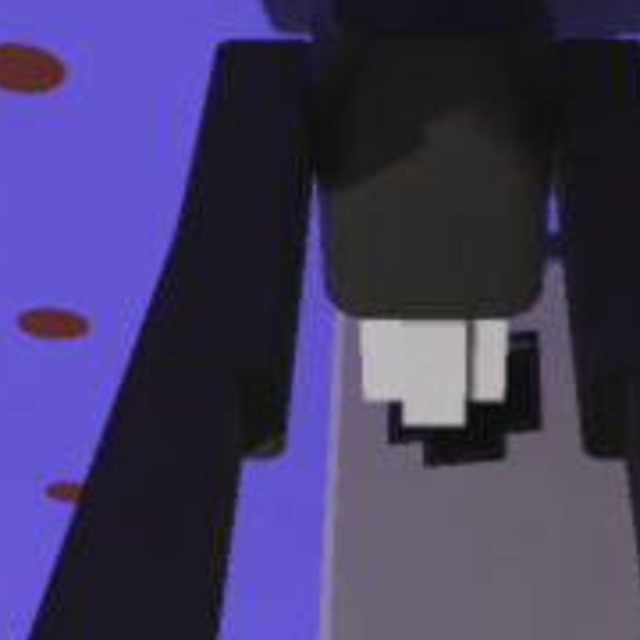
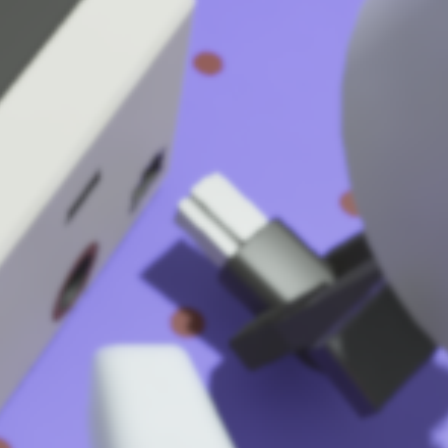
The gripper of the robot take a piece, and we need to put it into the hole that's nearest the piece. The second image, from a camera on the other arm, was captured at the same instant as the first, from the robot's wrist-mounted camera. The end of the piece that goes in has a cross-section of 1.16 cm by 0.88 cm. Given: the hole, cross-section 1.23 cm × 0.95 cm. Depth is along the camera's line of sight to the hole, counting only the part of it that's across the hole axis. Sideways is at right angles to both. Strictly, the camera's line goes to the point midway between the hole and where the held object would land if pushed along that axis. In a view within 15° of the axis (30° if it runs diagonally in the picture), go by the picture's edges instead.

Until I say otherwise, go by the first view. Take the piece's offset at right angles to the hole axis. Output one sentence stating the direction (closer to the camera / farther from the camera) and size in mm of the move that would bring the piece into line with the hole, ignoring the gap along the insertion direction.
Move it 2 mm farther from the camera.
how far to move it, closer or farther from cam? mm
farther, 2 mm
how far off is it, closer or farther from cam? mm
closer, 2 mm
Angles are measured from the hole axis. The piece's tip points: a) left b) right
a
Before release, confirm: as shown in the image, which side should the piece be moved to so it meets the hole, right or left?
Right
